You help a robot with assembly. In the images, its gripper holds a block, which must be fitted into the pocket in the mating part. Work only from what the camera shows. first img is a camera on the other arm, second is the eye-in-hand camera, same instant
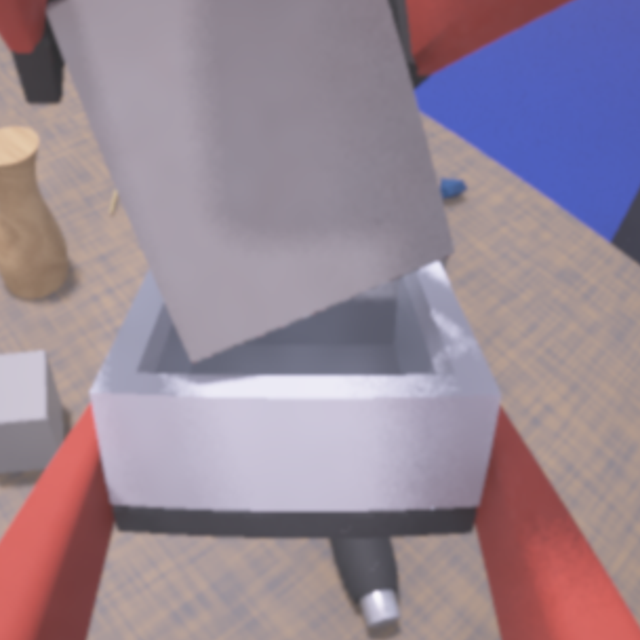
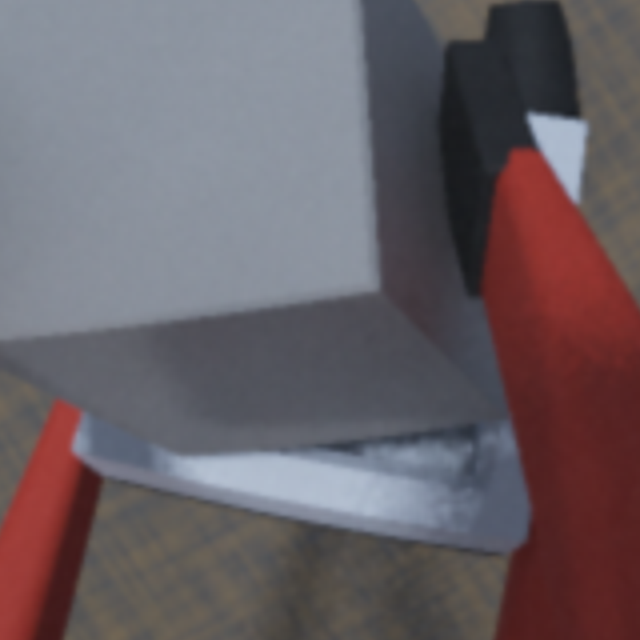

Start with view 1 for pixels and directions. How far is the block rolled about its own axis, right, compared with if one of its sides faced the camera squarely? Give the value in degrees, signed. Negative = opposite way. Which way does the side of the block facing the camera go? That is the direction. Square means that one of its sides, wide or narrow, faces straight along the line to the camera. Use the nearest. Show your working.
Across its leading end, its midline runs from [184, 307] to [400, 220]
Square to the camera, that would run from [184, 302] to [404, 224]
So it's rolled about 7° right
So: 7

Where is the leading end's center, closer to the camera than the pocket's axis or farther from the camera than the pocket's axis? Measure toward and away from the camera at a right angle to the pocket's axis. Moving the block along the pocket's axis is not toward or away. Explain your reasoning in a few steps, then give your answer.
View 1: leading end at [294, 263], pocket at [296, 303]
View 2: leading end at [334, 286], pocket at [341, 287]
Let g be the gap along the axis, d the offset away from view 1's camera, and s the offset to the right in view 1
s ≈ -0.3 mm
In view 1 it looks 6.4 mm out along the axis: 0.9 g + 0.45 d = 6.4
In view 2 it looks 0.2 mm out along the axis: 0.28 g + 0.93 d - 0.23 s = 0.2
Solving: g = 8.3 mm, d = -2.4 mm
So: Closer

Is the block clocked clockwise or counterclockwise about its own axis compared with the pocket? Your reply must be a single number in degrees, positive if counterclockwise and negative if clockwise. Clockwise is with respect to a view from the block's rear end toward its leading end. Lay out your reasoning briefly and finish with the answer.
Across its leading end, its midline runs from [184, 307] to [400, 220]
Matched to the pocket, that would run from [185, 295] to [407, 229]
So it's rolled about 14° counterclockwise
So: 14

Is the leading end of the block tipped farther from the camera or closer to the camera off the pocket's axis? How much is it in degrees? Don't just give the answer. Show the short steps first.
If it were straight, the block would be seen about 67° from end-on
It's seen about 67° from end-on
Its rear end leans 67 - 67 = 0°
So: 0 degrees

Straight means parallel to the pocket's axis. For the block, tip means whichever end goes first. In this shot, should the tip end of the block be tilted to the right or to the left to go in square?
It should be tilted to the left.

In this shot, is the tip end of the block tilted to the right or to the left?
It's tilted to the right.

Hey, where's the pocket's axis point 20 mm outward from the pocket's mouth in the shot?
[296, 188]

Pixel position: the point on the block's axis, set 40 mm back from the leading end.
[209, 21]

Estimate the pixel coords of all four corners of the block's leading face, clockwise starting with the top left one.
[175, 268], [362, 193], [450, 256], [196, 361]

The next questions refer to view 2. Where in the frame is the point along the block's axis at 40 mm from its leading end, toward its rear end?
[195, 153]

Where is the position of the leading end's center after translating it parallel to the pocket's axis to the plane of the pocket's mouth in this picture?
[335, 304]

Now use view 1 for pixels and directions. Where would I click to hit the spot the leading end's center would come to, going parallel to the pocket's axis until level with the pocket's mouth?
[294, 309]
